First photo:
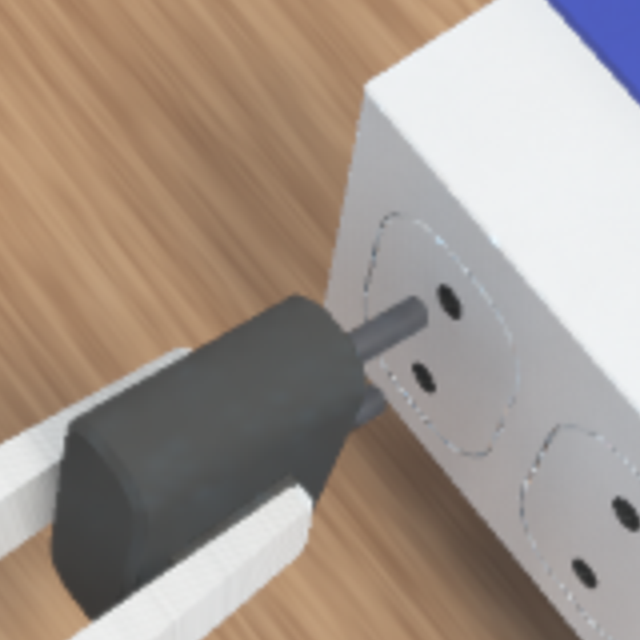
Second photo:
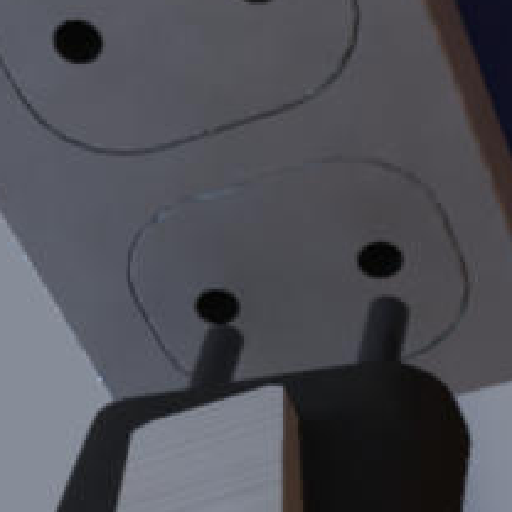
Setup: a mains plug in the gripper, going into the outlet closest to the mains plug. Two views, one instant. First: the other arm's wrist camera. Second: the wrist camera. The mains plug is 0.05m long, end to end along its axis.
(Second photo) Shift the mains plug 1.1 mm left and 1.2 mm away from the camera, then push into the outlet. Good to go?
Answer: No. That move goes the wrong way. Tilt the mains plug's rear end 9° right and 3° toward the camera, pivoting on its tip. Move the mains plug 1.1 mm left and 1.2 mm toward the camera. Then guide it straight in.
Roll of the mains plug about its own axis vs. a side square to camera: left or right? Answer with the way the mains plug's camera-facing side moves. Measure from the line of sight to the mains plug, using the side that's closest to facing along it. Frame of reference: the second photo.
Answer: Left
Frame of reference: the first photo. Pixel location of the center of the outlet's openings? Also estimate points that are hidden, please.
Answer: (436, 342)
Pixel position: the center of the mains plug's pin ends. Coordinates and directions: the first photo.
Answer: (398, 356)
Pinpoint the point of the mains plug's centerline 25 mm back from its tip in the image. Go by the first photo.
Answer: (250, 443)
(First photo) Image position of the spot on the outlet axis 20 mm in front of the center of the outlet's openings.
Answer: (314, 423)
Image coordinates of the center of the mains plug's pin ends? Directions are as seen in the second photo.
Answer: (305, 322)
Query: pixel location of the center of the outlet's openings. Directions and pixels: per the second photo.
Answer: (297, 284)
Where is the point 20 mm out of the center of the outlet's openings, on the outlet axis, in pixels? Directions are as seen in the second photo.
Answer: (291, 410)
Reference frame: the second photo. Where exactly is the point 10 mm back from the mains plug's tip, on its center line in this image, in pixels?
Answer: (288, 388)
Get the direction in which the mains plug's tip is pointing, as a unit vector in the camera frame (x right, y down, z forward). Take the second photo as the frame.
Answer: [0.20, -0.62, 0.76]
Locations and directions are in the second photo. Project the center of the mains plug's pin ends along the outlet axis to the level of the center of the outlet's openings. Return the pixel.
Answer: (307, 292)
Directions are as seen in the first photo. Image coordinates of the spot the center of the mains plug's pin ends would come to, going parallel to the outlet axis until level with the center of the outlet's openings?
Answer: (428, 335)
